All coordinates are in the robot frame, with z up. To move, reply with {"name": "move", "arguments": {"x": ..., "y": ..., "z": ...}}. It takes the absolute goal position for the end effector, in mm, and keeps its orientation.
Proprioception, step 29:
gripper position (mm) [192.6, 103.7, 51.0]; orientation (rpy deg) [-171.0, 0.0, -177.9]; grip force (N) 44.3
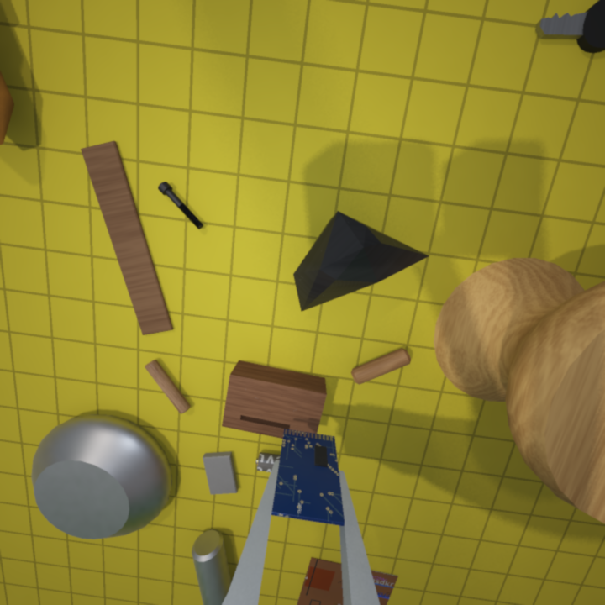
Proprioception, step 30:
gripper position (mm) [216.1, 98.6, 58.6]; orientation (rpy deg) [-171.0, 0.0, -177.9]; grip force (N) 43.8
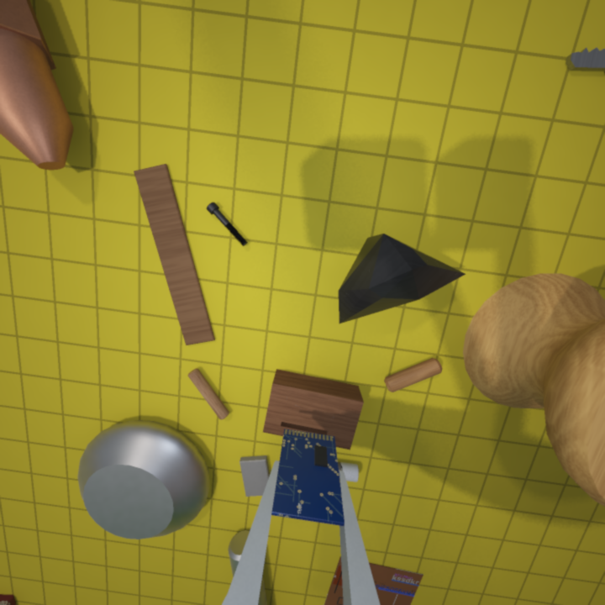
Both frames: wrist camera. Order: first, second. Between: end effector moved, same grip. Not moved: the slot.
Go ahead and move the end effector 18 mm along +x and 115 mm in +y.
{"name": "move", "arguments": {"x": 234.1, "y": 213.6, "z": 58.6}}

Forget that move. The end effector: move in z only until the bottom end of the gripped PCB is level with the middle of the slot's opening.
{"name": "move", "arguments": {"x": 216.1, "y": 98.6, "z": 41.4}}

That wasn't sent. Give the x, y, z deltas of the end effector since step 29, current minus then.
[23.5, -5.1, 7.6]
